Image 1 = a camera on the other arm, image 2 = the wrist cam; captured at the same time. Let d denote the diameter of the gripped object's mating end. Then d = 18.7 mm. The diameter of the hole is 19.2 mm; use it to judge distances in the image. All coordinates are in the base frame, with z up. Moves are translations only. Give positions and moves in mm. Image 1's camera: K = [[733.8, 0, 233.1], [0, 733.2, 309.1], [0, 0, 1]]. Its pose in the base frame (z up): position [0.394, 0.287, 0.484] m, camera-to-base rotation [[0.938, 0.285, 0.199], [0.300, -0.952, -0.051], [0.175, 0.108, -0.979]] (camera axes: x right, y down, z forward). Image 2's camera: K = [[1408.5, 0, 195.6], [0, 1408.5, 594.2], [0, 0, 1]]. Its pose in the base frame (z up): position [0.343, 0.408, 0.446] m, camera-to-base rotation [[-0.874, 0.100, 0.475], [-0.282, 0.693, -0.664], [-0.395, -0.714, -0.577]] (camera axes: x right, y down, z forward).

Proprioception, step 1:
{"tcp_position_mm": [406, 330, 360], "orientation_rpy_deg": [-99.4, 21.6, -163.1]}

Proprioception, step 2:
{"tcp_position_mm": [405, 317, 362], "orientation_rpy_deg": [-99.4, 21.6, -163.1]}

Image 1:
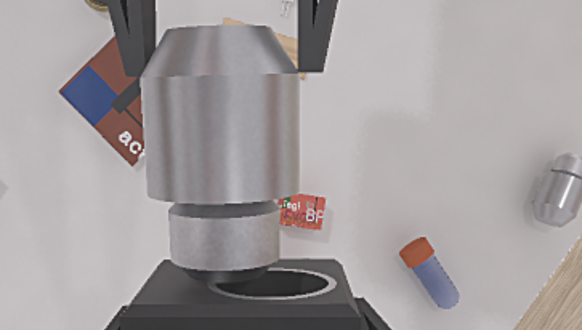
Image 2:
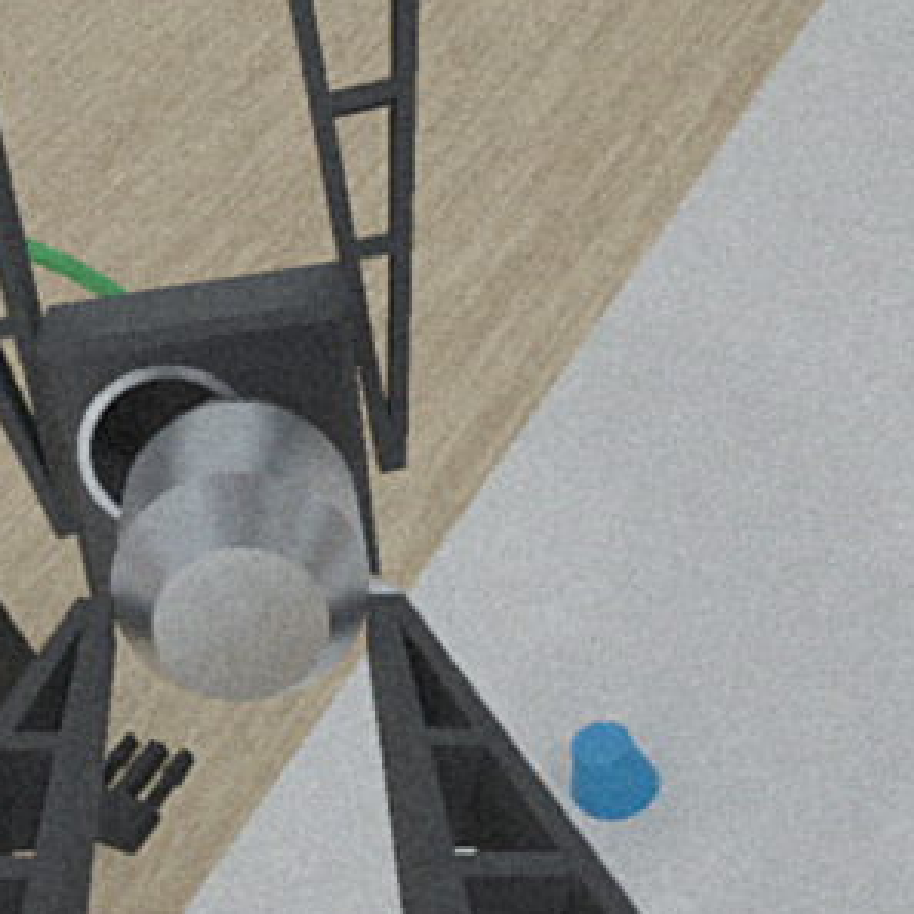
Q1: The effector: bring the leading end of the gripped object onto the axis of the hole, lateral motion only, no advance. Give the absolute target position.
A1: [412, 319, 366]
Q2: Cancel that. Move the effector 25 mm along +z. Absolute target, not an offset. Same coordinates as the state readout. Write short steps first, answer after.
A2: Now at [405, 317, 362]
Move by [0, 0, 25]
x: 405 + 0 = 405
y: 317 + 0 = 317
z: 362 + 25 = 387
=> [405, 317, 387]
